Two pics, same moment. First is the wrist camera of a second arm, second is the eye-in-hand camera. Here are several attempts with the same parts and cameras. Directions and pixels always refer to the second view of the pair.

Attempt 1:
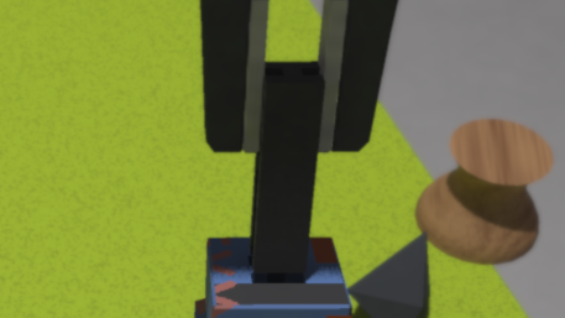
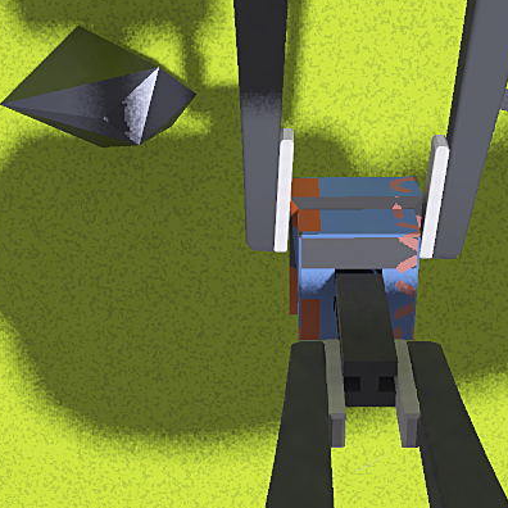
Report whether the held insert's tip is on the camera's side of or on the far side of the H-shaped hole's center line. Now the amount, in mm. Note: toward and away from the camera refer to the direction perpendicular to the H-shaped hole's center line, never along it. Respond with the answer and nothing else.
0 mm
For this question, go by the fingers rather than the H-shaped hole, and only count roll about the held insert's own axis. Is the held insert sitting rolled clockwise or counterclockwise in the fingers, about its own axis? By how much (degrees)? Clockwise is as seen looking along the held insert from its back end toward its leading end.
0°
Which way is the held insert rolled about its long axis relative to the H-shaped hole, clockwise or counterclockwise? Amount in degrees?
0°
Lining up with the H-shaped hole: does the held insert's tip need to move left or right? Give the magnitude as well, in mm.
0 mm
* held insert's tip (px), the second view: (358, 294)
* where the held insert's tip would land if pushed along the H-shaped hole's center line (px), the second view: (357, 290)
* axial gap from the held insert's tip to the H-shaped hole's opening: 2 mm

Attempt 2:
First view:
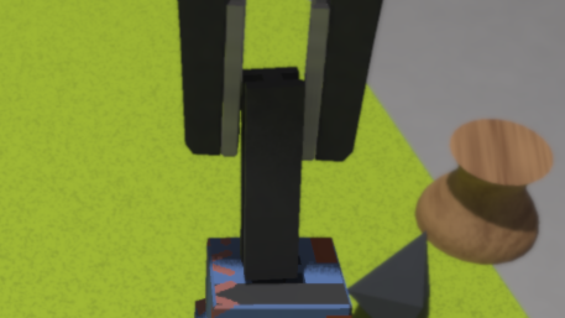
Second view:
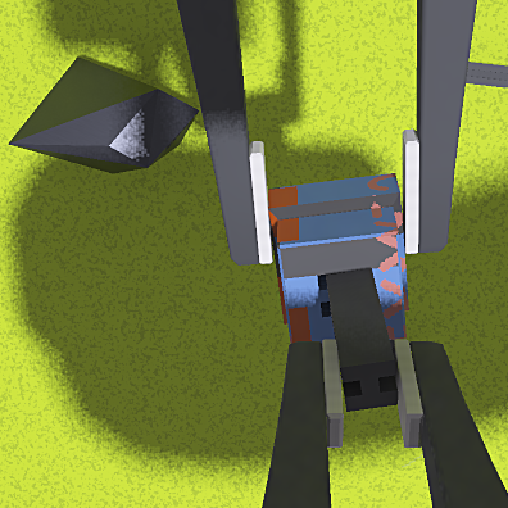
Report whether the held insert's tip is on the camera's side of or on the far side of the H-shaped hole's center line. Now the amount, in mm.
camera's side, 1 mm
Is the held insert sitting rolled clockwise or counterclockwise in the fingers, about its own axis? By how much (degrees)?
counterclockwise, 8°
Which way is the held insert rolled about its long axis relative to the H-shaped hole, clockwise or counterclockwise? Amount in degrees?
counterclockwise, 1°
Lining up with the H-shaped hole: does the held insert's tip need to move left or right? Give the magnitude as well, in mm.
left, 1 mm
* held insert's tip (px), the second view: (351, 292)
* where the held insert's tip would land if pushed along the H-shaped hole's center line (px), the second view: (350, 289)
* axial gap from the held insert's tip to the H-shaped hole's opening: 1 mm

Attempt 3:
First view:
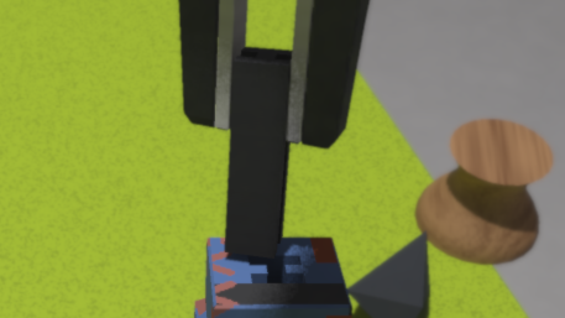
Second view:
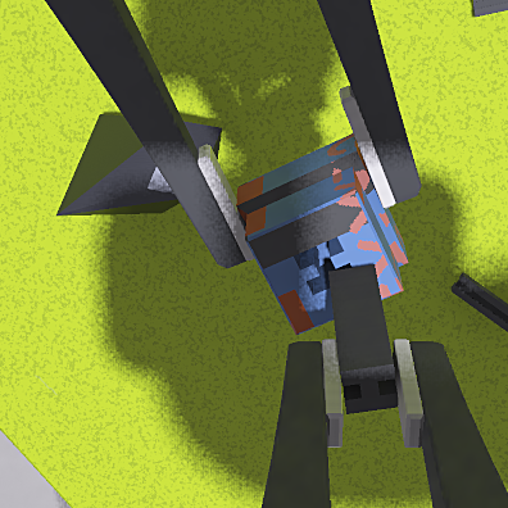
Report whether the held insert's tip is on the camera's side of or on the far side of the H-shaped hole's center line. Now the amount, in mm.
far side, 4 mm
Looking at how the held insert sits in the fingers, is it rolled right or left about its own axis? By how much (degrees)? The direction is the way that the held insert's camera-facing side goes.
left, 9°
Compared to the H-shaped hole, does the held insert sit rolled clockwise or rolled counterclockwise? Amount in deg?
clockwise, 16°
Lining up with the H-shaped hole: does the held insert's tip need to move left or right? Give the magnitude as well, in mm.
left, 4 mm
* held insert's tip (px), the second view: (354, 287)
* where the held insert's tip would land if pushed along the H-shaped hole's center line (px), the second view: (354, 284)
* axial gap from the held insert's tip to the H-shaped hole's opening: 1 mm

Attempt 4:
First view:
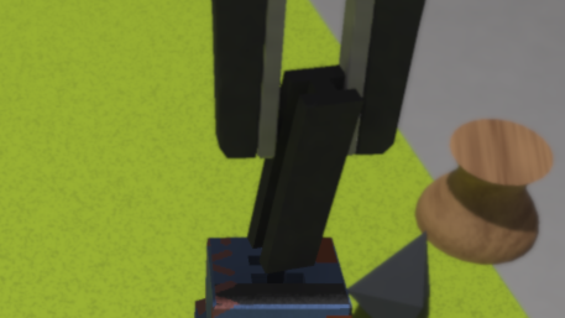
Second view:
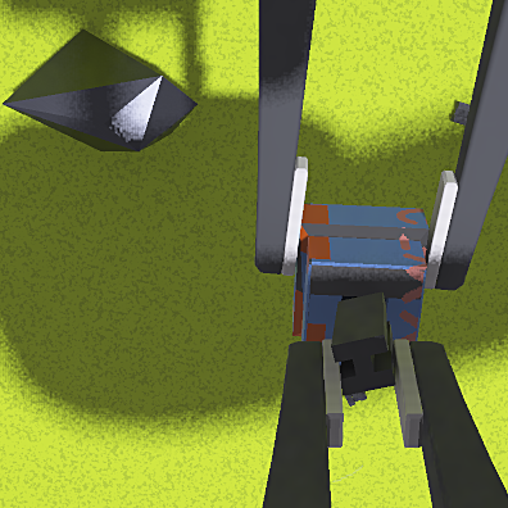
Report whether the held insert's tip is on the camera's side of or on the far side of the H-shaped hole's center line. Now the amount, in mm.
camera's side, 2 mm
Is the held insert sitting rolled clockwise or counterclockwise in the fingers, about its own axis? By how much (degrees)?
counterclockwise, 14°
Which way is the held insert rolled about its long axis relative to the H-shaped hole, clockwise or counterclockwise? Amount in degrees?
counterclockwise, 17°
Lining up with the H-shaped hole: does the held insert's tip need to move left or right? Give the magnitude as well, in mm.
0 mm
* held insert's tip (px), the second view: (365, 318)
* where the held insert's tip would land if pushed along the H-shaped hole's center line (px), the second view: (363, 306)
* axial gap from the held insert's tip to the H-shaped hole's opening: 4 mm
